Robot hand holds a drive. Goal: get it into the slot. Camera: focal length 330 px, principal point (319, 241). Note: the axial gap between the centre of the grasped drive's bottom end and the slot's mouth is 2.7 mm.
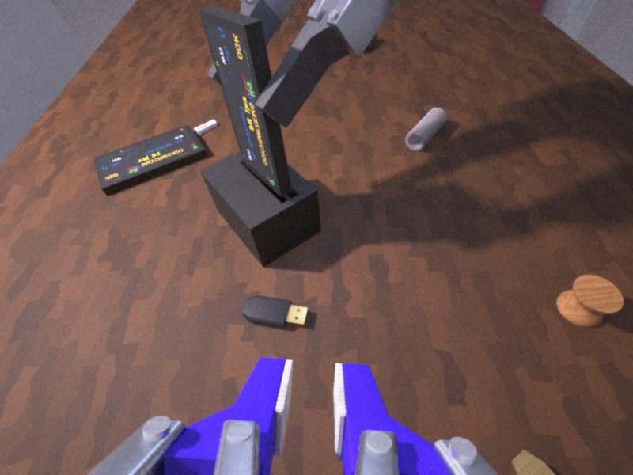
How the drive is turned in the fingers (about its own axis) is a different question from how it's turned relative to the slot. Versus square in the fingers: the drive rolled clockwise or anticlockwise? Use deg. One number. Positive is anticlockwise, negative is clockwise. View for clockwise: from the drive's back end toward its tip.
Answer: 0
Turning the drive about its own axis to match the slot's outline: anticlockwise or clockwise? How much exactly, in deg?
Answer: 0°
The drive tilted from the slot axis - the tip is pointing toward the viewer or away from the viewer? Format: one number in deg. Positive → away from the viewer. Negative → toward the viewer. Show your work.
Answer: If it were straight, the drive would be seen about 50° from end-on
It's seen about 56° from end-on
Its back end leans 56 - 50 = 6° away from the viewer, so its tip points toward the viewer
Answer: -6
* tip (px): (266, 176)
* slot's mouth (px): (268, 177)
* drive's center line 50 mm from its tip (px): (249, 107)
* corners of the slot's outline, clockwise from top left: (240, 161), (255, 154), (298, 193), (282, 202)
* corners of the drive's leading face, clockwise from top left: (243, 164), (253, 159), (292, 191), (281, 196)
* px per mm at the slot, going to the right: 1.4
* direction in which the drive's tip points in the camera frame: [0.08, 0.68, 0.73]
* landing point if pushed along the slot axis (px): (267, 179)
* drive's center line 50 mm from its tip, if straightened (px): (250, 111)
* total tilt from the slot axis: 6°
